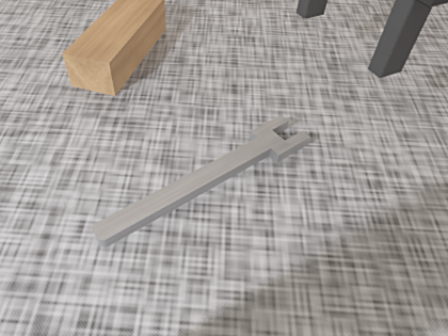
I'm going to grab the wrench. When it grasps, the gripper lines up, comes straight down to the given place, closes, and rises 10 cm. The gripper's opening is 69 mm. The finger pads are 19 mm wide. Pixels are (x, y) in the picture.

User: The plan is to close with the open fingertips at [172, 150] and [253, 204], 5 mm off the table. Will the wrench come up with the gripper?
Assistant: Yes
